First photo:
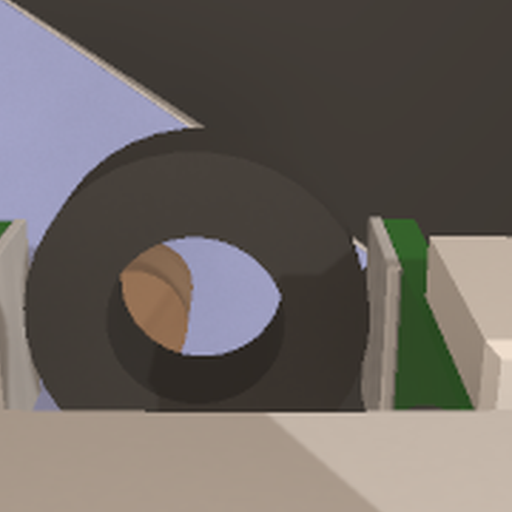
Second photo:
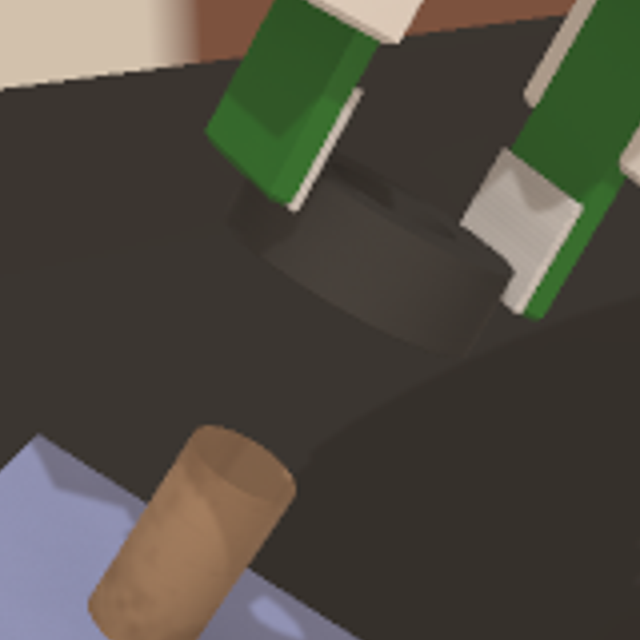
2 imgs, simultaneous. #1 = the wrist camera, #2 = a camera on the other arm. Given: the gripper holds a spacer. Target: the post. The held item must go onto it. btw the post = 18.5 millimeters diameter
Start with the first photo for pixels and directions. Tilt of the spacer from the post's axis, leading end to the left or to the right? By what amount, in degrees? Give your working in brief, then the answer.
Leading end at [201, 282]
10 mm back along its center line: [197, 311]
If it were straight, that would be at [200, 298]
The difference has a component of 3.2 px to the left
At about 8.76 px/mm, that's 3.2 / 8.76 = 0.4 mm
Its rear end leans asin(0.4 / 10) = 2° that way, so its leading end points to the right
Final answer: 2 deg right
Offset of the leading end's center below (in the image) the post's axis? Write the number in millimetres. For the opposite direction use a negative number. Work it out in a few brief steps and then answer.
Leading end at [201, 282], post at [132, 325]
Gap along the axis ≈ 40.6 mm
Pushed straight on, it lands at [205, 237]
Its miss has a component of 88.0 px toward the top of the picture
Scale that way ≈ 5.96 px/mm
Offset = 88.0 / 5.96 = 14.8 mm
Final answer: -14.8
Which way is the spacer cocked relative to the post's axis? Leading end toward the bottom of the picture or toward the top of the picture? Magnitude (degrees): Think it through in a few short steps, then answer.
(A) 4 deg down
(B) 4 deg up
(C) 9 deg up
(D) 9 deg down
Leading end at [201, 282]
10 mm back along its center line: [197, 311]
If it were straight, that would be at [200, 298]
The difference has a component of 14.1 px toward the bottom of the picture
At about 8.58 px/mm, that's 14.1 / 8.58 = 1.6 mm
Its rear end leans asin(1.6 / 10) = 9° that way, so its leading end points toward the top of the picture
Final answer: C
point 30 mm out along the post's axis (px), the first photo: [114, 374]
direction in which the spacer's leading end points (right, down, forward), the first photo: [0.00, -0.37, 0.93]
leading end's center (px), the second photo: [346, 285]
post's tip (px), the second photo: [244, 463]
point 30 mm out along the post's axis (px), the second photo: [343, 313]
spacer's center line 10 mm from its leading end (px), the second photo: [381, 223]
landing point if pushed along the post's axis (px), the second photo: [206, 502]
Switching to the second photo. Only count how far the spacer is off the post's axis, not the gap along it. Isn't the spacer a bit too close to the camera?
Yes
